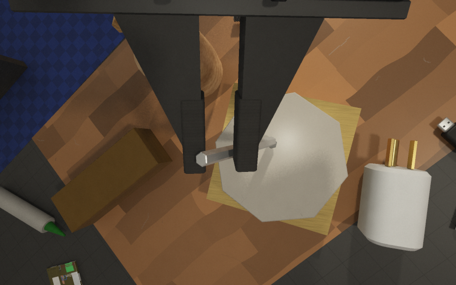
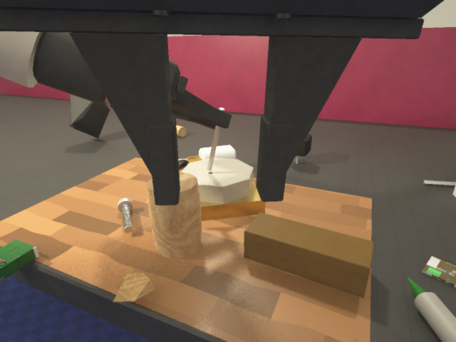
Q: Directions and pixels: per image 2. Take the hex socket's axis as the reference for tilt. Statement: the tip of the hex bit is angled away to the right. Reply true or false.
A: false
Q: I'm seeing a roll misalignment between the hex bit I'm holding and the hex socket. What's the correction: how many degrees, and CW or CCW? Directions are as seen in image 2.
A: 16° CW
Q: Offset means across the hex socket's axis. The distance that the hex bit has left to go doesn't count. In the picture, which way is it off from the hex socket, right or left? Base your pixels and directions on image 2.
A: left
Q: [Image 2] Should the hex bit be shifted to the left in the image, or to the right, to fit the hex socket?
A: It should be shifted to the right.
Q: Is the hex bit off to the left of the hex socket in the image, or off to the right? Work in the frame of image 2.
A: It's off to the left.
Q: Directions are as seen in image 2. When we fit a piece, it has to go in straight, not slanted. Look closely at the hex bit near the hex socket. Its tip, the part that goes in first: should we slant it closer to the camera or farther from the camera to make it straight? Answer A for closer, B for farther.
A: A
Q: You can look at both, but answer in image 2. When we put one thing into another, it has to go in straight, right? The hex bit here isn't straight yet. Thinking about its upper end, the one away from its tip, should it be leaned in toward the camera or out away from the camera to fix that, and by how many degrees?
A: Out away from the camera, 15 degrees.
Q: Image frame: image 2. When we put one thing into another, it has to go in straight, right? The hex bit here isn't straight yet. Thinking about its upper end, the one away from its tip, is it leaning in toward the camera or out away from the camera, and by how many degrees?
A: In toward the camera, 15 degrees.
